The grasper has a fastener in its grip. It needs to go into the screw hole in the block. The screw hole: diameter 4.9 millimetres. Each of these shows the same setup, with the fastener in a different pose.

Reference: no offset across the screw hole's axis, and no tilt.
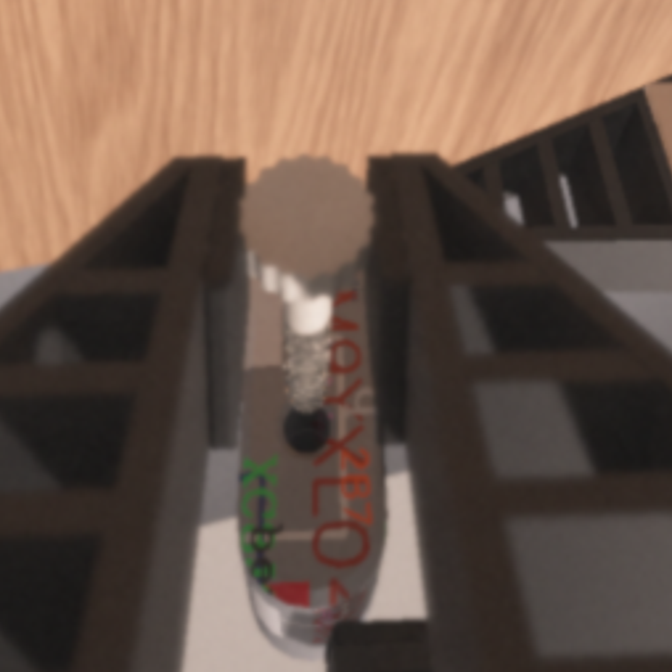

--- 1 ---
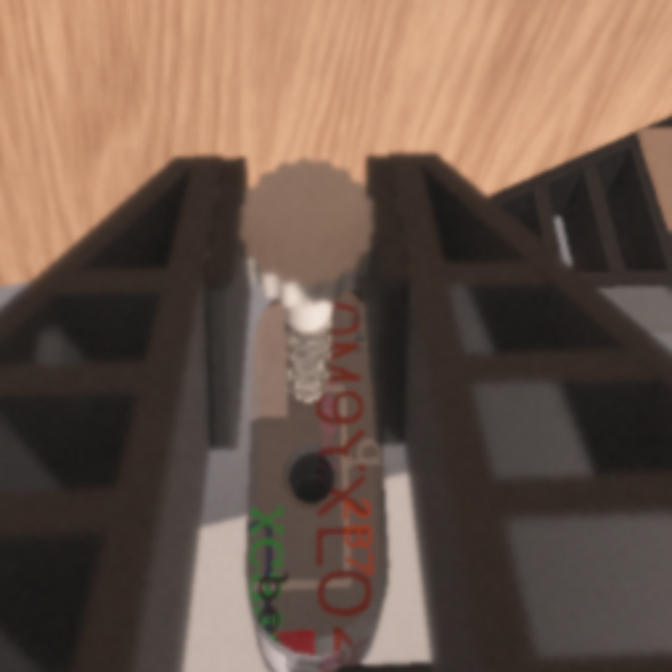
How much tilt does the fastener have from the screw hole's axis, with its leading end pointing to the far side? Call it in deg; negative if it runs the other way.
3
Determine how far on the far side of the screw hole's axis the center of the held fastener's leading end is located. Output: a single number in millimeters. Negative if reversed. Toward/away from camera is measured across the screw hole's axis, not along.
3.2
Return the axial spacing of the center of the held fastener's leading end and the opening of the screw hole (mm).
17.6
